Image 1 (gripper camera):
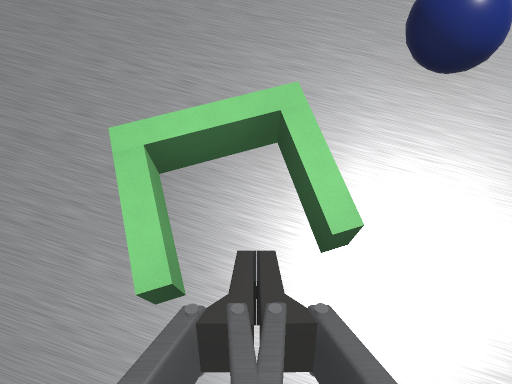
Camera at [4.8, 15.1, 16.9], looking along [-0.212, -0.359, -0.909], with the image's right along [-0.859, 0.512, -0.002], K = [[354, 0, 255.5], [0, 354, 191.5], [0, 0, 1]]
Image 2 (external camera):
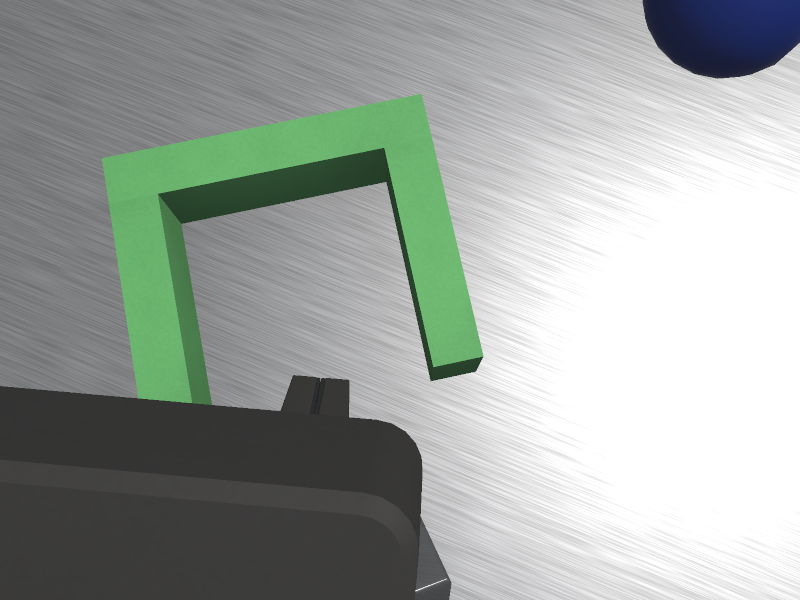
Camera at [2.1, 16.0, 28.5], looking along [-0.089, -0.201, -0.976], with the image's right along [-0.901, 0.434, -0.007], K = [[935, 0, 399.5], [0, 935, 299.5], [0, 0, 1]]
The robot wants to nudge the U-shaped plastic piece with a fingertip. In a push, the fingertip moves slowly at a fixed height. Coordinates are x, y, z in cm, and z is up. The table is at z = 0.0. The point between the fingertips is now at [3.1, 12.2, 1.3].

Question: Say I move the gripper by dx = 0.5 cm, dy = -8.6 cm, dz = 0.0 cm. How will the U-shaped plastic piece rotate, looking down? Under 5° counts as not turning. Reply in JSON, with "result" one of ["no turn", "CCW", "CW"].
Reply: {"result": "CW"}

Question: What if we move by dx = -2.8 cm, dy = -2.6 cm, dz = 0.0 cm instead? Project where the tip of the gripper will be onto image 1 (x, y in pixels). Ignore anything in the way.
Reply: [278, 196]

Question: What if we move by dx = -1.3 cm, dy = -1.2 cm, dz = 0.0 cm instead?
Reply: [267, 234]
